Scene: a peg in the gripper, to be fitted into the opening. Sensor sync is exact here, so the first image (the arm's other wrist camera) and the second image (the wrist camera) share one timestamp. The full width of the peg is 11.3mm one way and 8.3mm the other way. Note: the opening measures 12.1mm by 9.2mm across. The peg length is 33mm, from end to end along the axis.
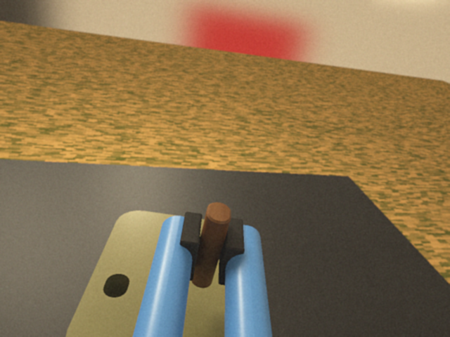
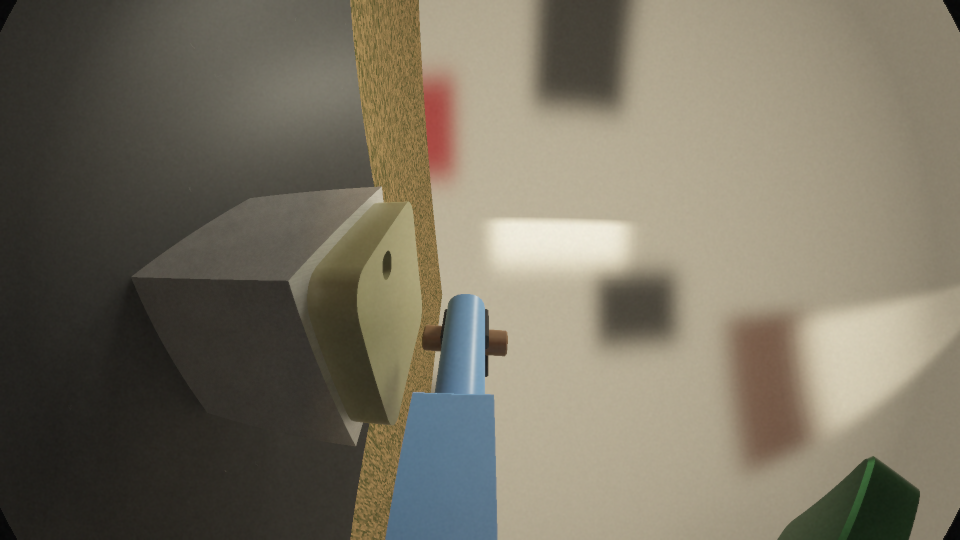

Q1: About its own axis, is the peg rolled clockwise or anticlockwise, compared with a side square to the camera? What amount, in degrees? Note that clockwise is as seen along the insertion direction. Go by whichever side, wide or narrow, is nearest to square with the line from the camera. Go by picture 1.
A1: 7.7 deg anticlockwise

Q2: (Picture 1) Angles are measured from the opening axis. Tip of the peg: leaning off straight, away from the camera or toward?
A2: Away

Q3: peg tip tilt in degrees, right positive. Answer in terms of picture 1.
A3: -2.8

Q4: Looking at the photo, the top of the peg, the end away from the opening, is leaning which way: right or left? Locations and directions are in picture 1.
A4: right

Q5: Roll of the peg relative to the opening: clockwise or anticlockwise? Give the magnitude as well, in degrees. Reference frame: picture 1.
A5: 0.0 deg
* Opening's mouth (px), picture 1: (116, 285)
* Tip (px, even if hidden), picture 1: (201, 277)
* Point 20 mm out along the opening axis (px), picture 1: (117, 246)
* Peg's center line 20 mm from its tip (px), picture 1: (211, 239)
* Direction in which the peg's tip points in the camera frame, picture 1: [-0.22, 0.83, 0.51]
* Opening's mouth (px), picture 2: (387, 265)
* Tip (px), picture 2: (424, 337)
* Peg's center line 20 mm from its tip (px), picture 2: (474, 341)
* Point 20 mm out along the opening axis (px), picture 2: (443, 265)
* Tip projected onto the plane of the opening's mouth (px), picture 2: (399, 336)
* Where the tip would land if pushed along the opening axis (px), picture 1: (198, 296)
